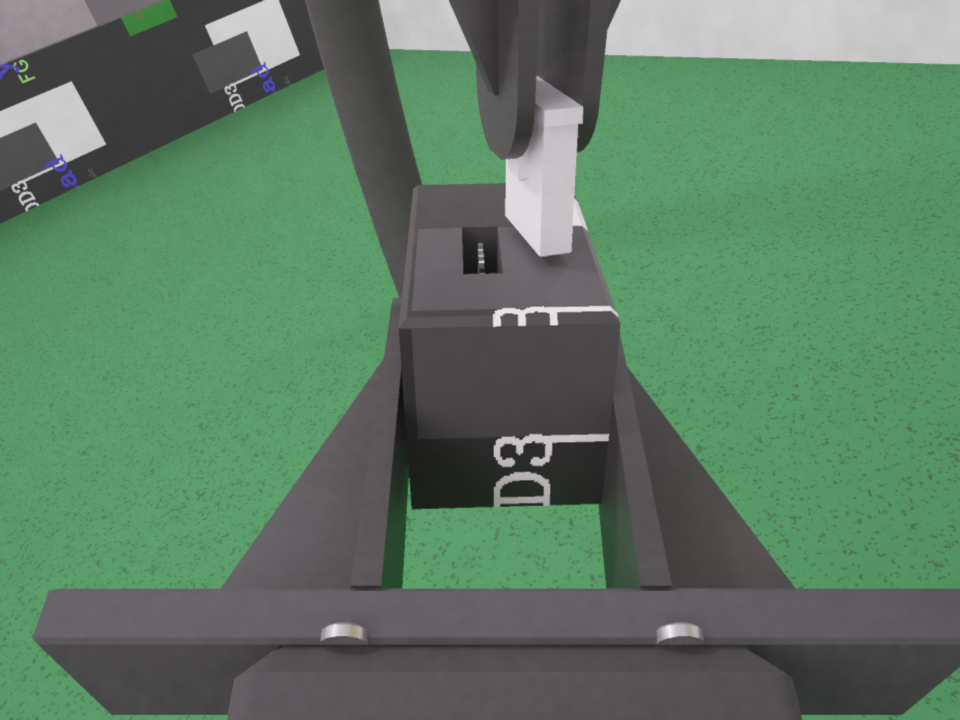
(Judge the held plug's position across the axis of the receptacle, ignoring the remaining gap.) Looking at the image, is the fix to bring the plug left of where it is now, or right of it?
The fix is to bring it left.
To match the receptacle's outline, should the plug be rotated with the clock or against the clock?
with
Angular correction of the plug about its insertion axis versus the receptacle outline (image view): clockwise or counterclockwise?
clockwise
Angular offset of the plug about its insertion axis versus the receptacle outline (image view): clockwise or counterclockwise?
counterclockwise
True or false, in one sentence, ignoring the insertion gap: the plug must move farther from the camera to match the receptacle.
False, it must not move farther from the camera.
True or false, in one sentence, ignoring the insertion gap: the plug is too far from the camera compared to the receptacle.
True, it is too far from the camera.
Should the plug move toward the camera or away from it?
toward
